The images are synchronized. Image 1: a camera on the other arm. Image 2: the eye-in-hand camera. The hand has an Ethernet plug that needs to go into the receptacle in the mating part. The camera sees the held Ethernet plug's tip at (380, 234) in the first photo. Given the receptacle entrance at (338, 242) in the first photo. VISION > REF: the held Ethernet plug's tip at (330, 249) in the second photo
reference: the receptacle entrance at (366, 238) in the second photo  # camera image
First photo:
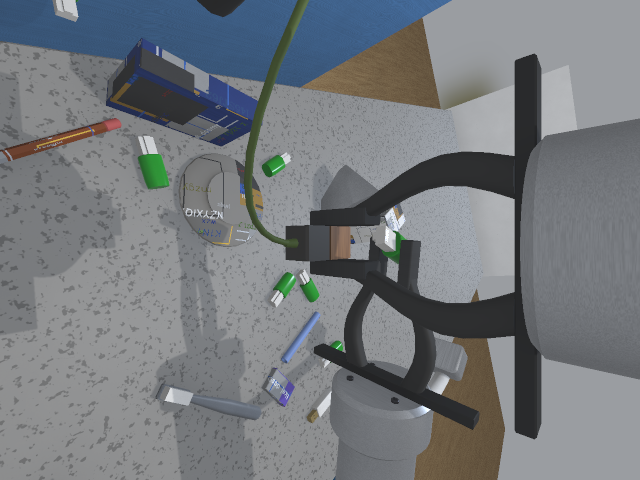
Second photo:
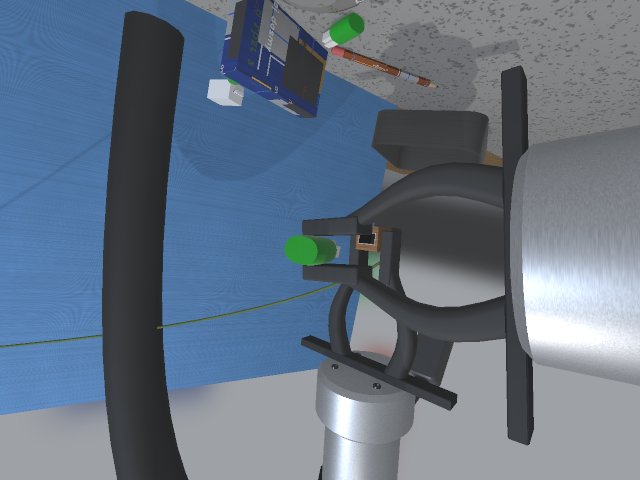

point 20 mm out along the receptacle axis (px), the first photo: (359, 241)
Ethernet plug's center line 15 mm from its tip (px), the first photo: (390, 243)
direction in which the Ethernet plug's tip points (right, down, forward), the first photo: [-0.58, -0.35, -0.74]
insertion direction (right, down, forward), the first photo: [-0.65, 0.00, -0.76]
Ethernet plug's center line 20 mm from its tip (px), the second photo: (317, 249)
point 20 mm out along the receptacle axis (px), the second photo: (348, 237)
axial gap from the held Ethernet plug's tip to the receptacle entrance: 31 mm
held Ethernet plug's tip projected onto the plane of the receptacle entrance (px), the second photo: (360, 248)
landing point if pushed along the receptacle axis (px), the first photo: (349, 234)

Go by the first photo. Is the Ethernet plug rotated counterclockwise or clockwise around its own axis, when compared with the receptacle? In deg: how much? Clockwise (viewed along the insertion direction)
8° clockwise

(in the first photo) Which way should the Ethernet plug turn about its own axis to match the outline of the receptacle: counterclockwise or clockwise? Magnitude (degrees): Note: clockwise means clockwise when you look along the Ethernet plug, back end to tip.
8° counterclockwise

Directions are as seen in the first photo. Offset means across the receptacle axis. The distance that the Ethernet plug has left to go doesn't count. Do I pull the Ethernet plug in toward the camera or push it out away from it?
Push it out away from the camera, 7 mm.

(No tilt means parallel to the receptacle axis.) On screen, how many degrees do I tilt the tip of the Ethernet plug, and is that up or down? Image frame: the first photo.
20°, down

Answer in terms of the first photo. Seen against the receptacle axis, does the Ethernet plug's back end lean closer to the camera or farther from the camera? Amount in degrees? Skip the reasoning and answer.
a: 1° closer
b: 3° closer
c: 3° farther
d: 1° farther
c

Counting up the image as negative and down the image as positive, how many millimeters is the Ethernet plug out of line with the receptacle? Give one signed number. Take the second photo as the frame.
+7 mm

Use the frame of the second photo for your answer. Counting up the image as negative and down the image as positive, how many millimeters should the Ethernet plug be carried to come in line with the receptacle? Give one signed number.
-7 mm

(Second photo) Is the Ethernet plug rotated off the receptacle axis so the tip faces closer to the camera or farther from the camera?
farther

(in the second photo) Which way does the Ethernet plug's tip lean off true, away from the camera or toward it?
Away
